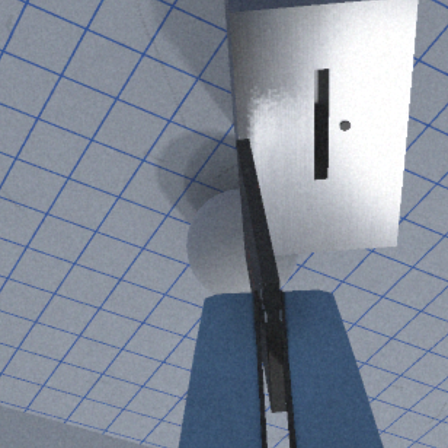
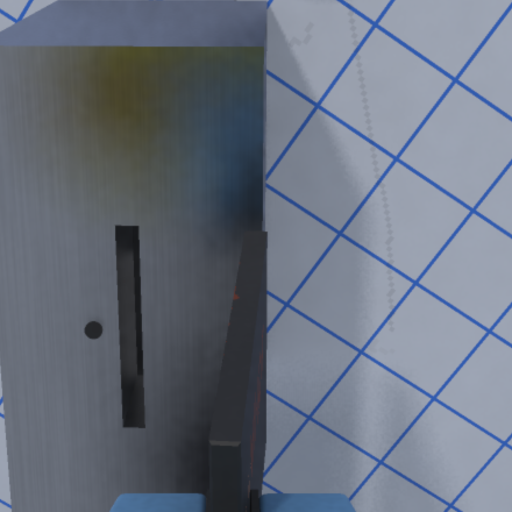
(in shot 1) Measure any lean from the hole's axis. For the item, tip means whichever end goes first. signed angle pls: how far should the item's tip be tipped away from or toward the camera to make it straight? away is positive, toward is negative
-6°
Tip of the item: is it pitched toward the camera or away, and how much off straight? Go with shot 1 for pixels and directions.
Away, 6°
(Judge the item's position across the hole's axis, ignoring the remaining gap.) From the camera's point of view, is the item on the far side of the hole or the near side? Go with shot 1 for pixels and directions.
The far side
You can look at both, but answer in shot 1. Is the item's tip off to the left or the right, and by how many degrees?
The left, 3°
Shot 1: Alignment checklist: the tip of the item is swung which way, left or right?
left
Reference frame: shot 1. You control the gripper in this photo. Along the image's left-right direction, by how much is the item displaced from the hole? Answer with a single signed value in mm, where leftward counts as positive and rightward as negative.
+14.5 mm
